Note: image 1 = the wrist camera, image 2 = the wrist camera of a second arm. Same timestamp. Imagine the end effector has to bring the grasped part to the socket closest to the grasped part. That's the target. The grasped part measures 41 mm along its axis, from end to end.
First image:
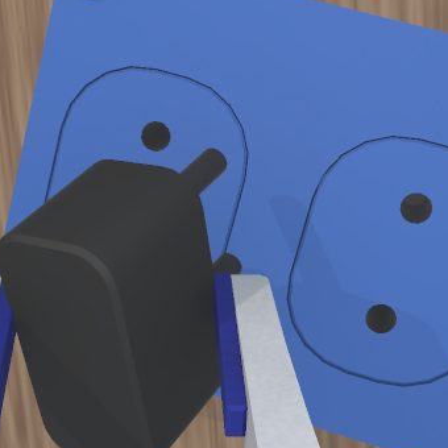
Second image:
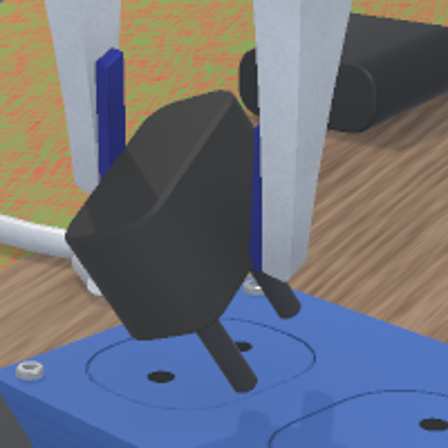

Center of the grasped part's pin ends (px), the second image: [270, 349]
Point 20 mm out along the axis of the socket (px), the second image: [200, 256]
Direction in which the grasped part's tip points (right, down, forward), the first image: [0.54, -0.52, 0.66]
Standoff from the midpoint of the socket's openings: 7 mm
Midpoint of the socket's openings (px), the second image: [200, 361]
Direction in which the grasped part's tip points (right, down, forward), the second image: [0.56, 0.74, 0.36]
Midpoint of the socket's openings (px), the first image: [142, 191]
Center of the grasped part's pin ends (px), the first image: [224, 212]
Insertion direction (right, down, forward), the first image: [0.22, -0.21, 0.95]
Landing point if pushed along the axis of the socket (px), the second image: [269, 384]

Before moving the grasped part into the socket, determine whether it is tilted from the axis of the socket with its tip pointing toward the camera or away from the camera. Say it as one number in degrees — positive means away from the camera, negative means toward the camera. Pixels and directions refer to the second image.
9.0

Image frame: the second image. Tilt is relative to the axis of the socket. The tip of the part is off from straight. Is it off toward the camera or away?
away

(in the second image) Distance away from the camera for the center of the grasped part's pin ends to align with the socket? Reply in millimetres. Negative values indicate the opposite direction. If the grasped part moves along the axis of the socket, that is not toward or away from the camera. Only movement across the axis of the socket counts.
9

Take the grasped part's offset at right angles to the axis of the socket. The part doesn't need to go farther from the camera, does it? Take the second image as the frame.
Yes, it does.
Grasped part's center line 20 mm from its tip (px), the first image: [157, 279]
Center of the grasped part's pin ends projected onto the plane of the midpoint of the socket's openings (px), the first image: [230, 206]
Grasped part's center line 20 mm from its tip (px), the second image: [211, 260]

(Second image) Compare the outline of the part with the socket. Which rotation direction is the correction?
Clockwise
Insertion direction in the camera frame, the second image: [0.07, 0.92, 0.39]
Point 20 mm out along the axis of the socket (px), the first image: [112, 210]
